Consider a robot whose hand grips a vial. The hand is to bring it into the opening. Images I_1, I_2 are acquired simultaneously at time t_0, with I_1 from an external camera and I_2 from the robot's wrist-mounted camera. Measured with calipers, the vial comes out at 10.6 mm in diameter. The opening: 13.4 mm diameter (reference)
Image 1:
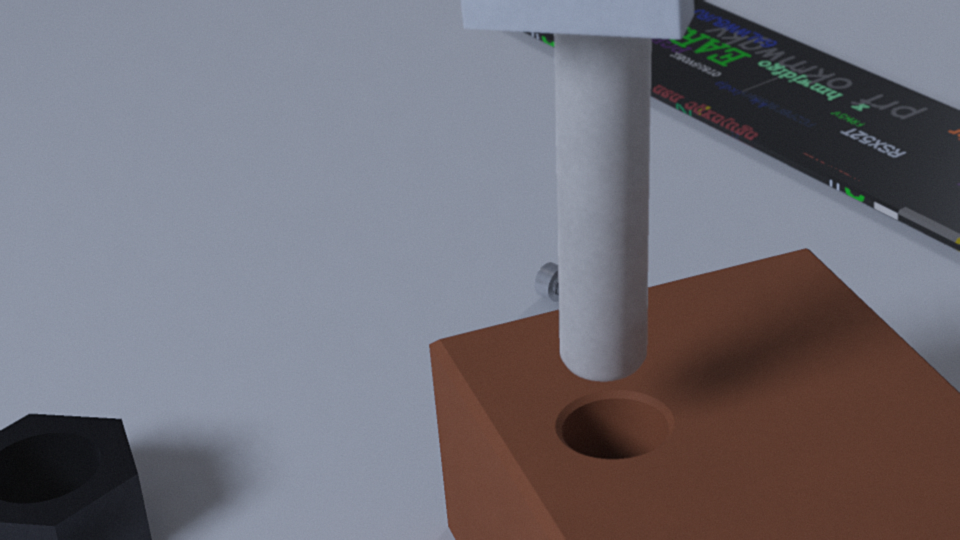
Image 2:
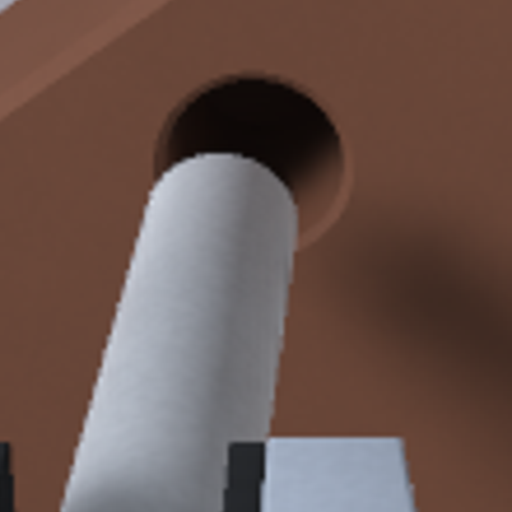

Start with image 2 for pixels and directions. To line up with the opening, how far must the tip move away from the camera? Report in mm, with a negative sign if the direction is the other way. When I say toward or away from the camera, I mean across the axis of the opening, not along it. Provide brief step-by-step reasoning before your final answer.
Image 2: tip at (223, 216), opening at (254, 167)
Image 1: tip at (603, 357), opening at (614, 423)
Let g be the gap along the axis, d the offset away from image 2's camera, and s the offset to the right in image 2
s ≈ -1.8 mm
In image 2 it looks 3.6 mm out along the axis: 0.36 g + 0.93 d + 0.01 s = 3.6
In image 1 it looks 8.0 mm out along the axis: 0.82 g - 0.22 d + 0.54 s = 8.0
Solving: g = 10.9 mm, d = -0.3 mm
So: 0.3
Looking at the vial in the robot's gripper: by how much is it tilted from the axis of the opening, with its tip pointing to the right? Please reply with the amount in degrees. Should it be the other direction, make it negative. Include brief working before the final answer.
Tip at (223, 216)
30 mm back along its center line: (176, 436)
If it were straight, that would be at (197, 413)
The difference has a component of 17.7 px to the left
At about 17.3 px/mm, that's 17.7 / 17.3 = 1.0 mm
Its rear end leans asin(1.0 / 30) = 2° that way, so its tip points to the right
So: 2
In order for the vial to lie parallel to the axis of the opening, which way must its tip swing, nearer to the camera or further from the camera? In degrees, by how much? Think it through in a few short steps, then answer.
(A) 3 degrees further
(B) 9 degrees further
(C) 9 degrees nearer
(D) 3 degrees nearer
If it were straight, the vial would be seen about 23° from end-on
It's seen about 26° from end-on
Its rear end leans 26 - 23 = 3° further from the camera, so its tip points nearer to the camera
So: A
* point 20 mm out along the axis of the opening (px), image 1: (608, 287)
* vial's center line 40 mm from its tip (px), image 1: (602, 63)
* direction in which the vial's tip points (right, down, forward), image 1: [0.04, 0.83, 0.55]
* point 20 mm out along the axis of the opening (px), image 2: (242, 276)
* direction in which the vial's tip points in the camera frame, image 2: [0.02, -0.43, 0.90]
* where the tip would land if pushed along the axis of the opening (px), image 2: (230, 160)
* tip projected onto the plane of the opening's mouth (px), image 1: (607, 431)
